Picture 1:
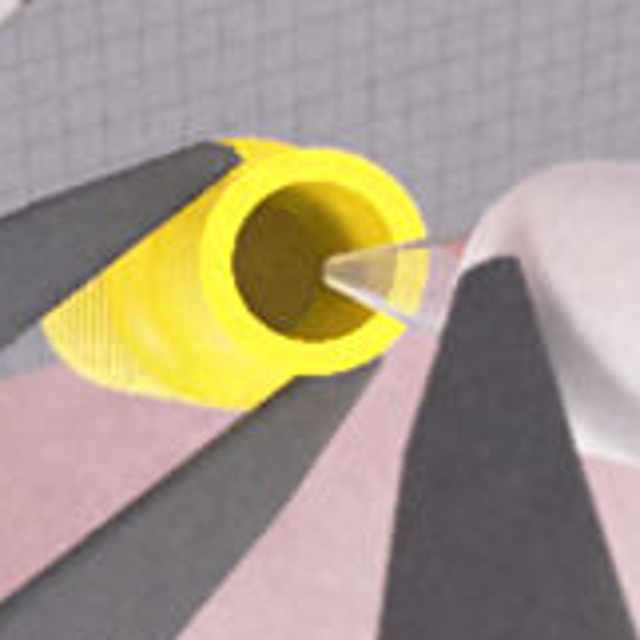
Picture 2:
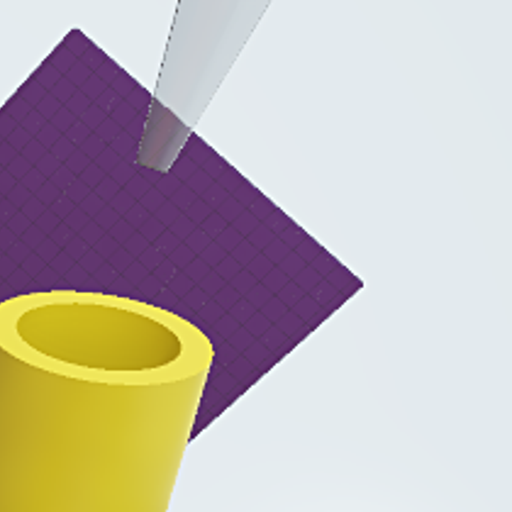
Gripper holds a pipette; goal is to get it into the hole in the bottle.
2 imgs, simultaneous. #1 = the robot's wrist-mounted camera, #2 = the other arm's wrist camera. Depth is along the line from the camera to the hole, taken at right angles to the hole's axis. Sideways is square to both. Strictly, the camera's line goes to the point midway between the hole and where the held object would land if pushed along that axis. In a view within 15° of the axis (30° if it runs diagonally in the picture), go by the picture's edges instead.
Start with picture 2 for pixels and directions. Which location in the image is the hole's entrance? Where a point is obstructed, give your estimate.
(97, 335)
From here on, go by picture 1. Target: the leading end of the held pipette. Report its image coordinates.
(338, 271)
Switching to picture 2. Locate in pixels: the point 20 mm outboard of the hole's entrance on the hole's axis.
(164, 60)
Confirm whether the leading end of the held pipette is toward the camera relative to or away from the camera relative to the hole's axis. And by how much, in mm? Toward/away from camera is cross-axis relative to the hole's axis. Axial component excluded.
1.1 mm toward
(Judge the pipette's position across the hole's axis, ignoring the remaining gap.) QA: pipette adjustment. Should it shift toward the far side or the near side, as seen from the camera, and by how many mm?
Far side, 1.1 mm
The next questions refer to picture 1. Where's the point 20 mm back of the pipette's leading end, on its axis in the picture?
(492, 292)
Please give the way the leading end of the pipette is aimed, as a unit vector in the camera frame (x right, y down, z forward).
[-0.21, -0.10, 0.97]
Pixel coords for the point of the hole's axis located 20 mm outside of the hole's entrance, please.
(371, 251)
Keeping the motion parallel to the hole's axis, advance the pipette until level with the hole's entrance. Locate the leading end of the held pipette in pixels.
(303, 276)
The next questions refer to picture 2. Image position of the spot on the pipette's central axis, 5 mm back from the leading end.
(182, 93)
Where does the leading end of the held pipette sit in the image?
(151, 167)
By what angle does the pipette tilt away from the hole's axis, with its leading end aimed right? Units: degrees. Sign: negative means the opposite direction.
-10
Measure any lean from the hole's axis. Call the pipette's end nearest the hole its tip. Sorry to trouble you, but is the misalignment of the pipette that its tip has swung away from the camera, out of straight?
No
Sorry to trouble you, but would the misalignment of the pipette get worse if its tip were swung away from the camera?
No
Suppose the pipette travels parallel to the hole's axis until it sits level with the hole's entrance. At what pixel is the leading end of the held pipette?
(107, 342)
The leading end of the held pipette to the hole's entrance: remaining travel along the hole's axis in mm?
13.2 mm
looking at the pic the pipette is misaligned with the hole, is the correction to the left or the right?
to the left
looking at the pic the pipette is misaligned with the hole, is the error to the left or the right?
to the right
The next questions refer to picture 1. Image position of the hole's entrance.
(313, 261)
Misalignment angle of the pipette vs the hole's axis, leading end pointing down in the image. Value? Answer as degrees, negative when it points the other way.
-5
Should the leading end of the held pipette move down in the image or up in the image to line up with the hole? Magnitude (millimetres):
1.1 mm up
